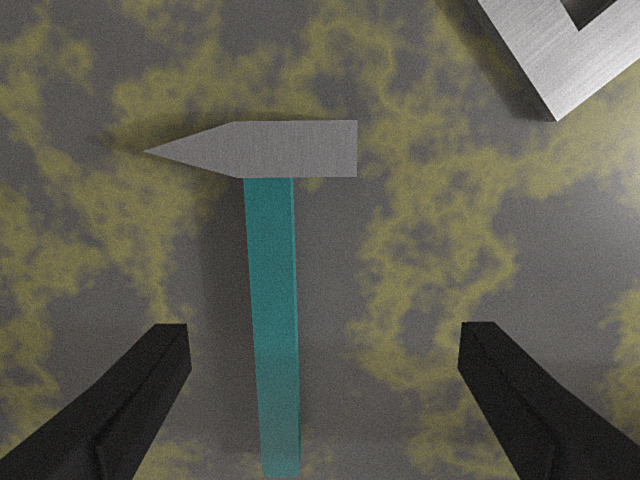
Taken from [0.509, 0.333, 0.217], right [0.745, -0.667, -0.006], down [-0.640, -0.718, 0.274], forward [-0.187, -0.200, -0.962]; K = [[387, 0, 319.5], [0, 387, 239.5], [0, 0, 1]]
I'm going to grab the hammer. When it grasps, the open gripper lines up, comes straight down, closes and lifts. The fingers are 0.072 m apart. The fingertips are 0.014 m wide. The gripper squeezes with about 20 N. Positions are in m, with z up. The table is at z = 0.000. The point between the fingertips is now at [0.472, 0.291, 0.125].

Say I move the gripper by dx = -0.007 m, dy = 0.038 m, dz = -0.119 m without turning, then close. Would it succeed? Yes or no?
Yes
